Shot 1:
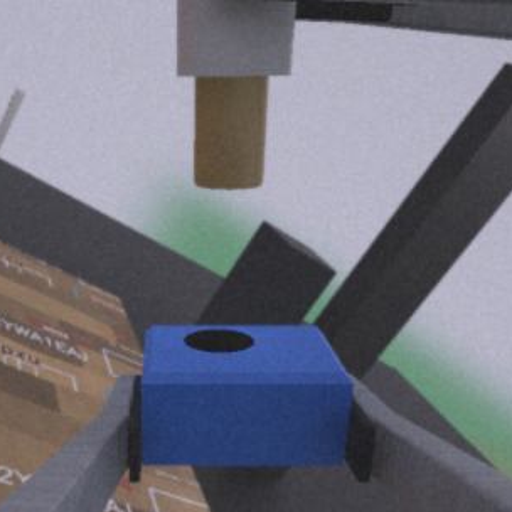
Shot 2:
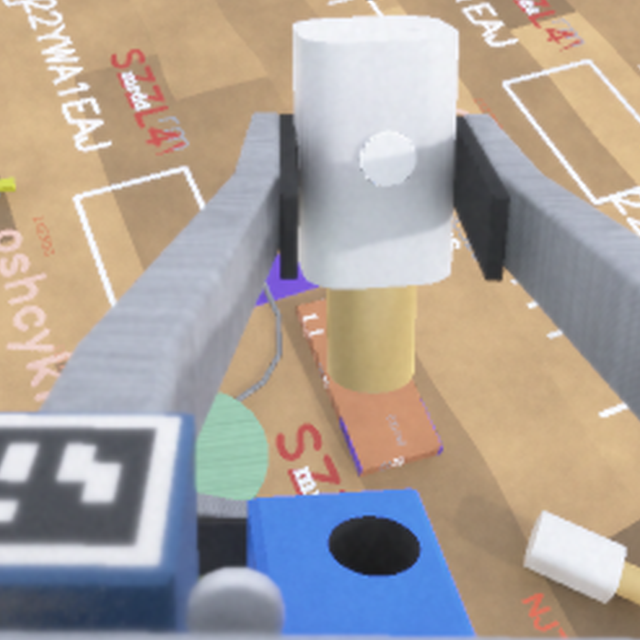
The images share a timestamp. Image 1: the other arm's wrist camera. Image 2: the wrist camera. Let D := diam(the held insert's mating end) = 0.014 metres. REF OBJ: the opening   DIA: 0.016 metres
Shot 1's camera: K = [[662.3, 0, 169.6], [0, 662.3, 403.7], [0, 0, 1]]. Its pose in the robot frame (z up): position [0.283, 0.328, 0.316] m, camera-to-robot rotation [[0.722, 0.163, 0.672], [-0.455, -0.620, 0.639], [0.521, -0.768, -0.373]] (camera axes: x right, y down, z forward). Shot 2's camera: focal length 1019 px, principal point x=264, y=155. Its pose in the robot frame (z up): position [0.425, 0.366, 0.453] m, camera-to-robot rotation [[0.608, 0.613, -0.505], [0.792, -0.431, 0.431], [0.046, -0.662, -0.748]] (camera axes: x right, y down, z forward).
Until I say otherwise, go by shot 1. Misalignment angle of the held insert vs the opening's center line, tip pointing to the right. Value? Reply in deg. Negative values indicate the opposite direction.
0
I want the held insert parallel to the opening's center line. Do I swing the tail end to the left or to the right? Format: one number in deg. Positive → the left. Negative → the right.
0
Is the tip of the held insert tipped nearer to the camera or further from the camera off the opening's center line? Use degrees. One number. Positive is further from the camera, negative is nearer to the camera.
2
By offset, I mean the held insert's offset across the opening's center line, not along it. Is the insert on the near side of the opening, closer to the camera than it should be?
Yes
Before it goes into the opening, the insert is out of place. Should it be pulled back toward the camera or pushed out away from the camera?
Pushed out
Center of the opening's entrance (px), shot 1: x=219, y=340
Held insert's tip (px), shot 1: x=228, y=184
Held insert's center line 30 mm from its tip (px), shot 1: x=233, y=12
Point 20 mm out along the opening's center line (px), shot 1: x=222, y=251
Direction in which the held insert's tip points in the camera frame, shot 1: [0.01, 0.89, 0.45]
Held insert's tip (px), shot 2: x=370, y=372
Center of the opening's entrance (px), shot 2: x=374, y=545
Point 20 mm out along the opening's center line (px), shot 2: x=378, y=444
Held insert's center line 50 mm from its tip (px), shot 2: x=372, y=70
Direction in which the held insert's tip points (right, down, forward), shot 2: [0.02, 0.96, 0.29]
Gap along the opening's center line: 34 mm
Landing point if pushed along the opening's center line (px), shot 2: x=363, y=548
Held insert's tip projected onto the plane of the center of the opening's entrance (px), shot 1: x=222, y=343
